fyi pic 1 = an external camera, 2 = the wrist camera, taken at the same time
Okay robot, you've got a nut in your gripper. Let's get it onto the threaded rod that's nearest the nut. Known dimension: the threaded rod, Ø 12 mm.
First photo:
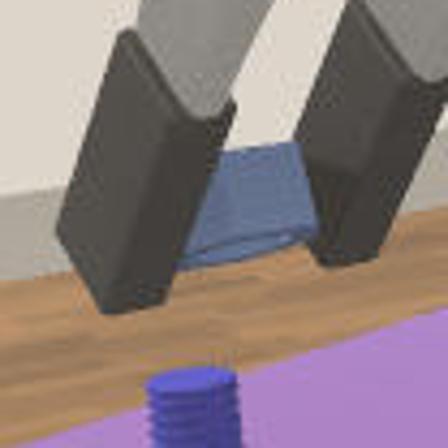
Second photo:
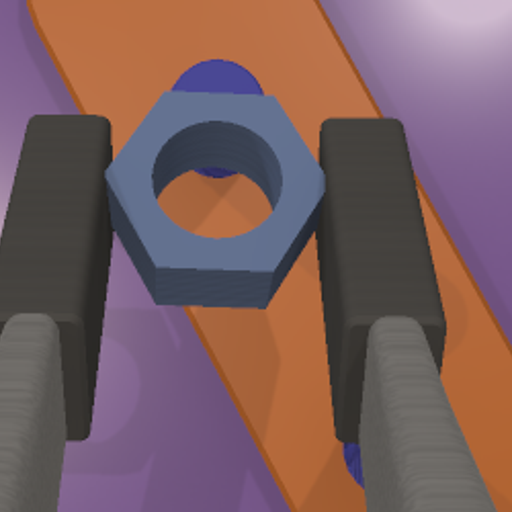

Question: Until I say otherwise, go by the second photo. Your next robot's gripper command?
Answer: Swing the nut's top 2° left and 20° down in the image, pivoting on its leading end. Shift the nut 15.3 mm up in the image. Then guide it straight on.
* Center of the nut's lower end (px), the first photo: x=239, y=250
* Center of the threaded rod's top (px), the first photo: x=191, y=377
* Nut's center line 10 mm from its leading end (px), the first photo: x=220, y=169
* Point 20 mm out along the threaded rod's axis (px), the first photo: x=175, y=220
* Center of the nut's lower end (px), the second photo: x=213, y=221
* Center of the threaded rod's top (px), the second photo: x=217, y=106
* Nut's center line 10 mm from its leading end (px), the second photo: x=217, y=179
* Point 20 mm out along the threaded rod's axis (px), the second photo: x=217, y=73
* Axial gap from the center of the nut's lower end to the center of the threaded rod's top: 18.0 mm
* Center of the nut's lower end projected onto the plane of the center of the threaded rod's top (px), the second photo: x=213, y=233
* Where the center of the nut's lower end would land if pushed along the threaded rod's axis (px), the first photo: x=253, y=397
